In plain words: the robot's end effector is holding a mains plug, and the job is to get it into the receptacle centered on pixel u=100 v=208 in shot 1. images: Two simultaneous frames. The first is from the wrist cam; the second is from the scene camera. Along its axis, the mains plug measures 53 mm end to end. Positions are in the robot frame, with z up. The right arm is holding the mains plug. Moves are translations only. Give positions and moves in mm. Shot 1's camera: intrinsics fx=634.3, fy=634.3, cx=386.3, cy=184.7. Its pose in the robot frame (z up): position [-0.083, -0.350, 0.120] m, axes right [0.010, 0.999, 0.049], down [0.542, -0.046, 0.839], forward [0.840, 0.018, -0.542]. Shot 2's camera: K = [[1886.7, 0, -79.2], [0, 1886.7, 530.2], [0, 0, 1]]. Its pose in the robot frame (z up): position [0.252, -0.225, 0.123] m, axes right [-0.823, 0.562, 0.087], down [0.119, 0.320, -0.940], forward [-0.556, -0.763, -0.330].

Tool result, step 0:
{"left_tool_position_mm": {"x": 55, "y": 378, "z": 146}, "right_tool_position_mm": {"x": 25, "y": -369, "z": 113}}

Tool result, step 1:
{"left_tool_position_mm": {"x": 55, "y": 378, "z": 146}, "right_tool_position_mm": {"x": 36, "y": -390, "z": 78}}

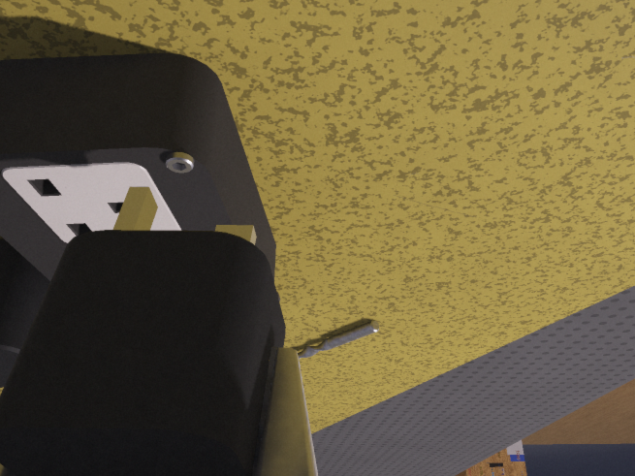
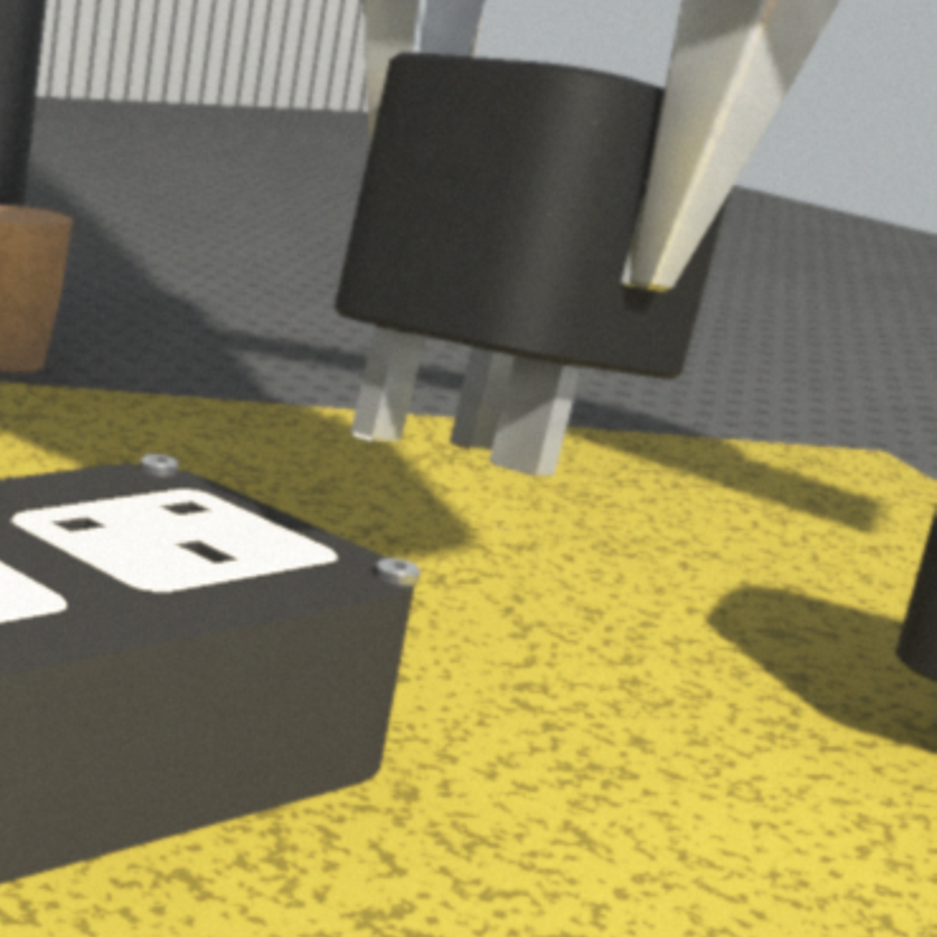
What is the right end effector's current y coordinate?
-390 mm

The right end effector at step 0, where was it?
{"x": 25, "y": -369, "z": 113}

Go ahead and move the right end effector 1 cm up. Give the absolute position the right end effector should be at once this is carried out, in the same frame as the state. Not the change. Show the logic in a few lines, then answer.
Now at {"x": 36, "y": -390, "z": 78}
Move by {"x": 0, "y": 0, "z": 10}
x: 36 + 0 = 36
y: -390 + 0 = -390
z: 78 + 10 = 88
So: {"x": 36, "y": -390, "z": 88}
